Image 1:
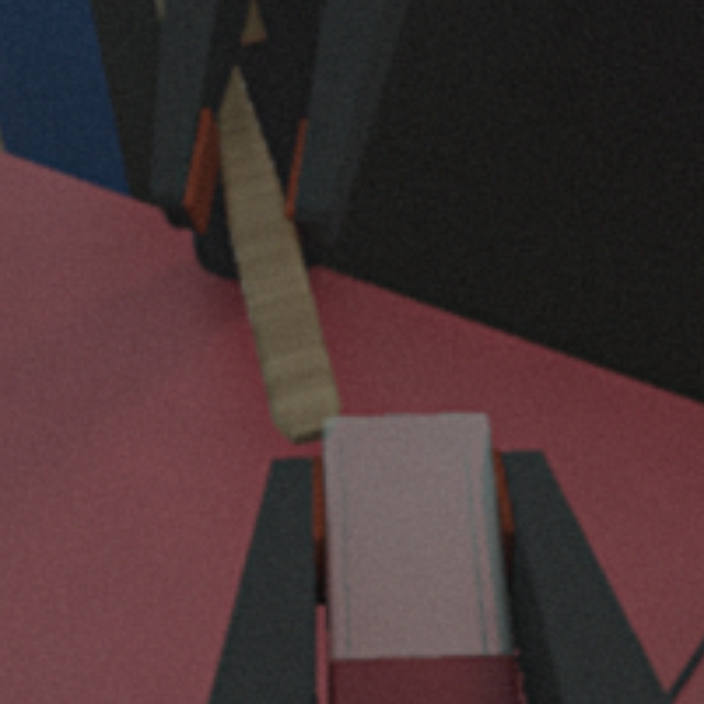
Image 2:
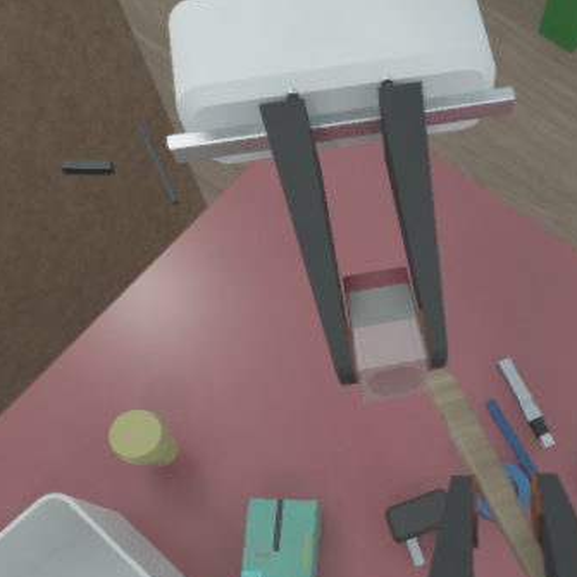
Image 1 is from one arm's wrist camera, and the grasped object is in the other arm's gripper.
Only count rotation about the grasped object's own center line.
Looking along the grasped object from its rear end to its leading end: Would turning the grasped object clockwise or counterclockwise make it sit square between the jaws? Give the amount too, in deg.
9.2 deg counterclockwise

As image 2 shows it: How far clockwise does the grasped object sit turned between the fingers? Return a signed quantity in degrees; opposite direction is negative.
9.2

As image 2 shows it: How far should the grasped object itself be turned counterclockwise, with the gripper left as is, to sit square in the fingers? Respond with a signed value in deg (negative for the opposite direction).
9.2

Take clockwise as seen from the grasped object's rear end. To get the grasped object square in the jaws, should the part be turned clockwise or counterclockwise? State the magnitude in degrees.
9.2 deg counterclockwise
